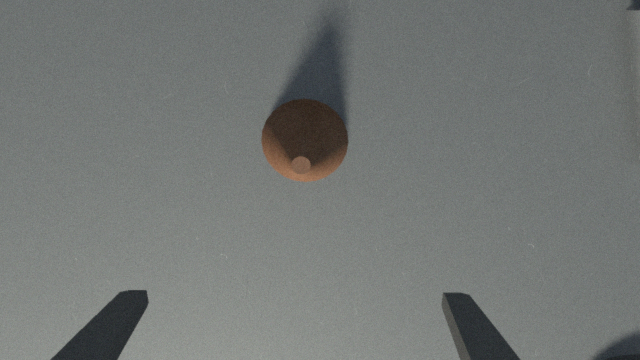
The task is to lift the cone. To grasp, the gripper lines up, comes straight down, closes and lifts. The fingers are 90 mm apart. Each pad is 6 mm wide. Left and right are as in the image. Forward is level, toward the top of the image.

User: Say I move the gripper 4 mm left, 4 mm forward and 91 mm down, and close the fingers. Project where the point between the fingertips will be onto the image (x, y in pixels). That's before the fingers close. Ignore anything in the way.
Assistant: [298, 173]

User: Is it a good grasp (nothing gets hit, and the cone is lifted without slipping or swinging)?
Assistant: No
